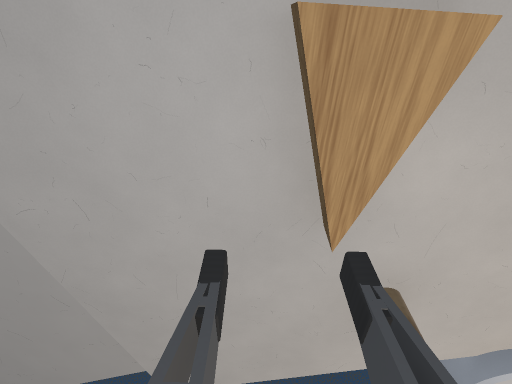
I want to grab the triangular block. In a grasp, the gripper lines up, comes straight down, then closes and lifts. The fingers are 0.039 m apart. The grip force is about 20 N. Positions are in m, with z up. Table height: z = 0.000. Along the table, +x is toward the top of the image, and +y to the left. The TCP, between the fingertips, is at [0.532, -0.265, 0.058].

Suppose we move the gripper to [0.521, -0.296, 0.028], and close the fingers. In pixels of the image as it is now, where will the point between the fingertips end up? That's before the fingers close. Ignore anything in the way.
[347, 231]

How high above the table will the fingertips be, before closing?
0.028 m

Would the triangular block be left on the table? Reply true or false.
true

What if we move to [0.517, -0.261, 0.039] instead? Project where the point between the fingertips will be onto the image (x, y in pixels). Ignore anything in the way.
[269, 253]

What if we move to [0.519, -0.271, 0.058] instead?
[299, 287]

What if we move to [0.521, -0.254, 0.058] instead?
[253, 283]
